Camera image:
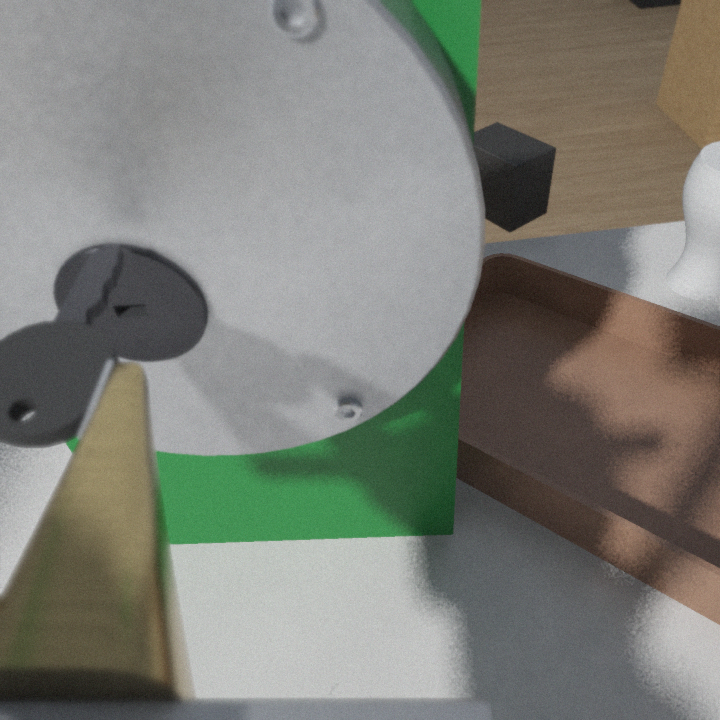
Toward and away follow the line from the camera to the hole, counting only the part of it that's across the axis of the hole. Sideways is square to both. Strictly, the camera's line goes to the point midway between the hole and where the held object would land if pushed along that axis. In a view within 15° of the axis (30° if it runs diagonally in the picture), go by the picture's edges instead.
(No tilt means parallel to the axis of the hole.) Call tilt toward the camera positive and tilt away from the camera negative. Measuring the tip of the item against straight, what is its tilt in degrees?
+12.6°
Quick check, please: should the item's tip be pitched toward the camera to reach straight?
No
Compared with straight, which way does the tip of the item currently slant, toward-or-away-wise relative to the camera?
Toward the camera
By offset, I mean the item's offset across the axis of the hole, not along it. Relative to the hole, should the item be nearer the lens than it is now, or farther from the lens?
Farther
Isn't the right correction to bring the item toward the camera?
No
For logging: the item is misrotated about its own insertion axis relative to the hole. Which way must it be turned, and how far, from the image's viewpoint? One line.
counterclockwise 4.0 degrees
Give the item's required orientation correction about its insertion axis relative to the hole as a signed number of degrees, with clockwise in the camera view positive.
-4.0°
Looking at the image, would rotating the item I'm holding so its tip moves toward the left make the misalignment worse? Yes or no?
No
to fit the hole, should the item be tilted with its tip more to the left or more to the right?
left
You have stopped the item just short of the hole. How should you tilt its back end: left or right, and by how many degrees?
Right, 2.3°
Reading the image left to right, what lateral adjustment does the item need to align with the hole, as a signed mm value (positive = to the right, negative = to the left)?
+7 mm
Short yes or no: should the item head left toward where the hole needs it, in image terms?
No
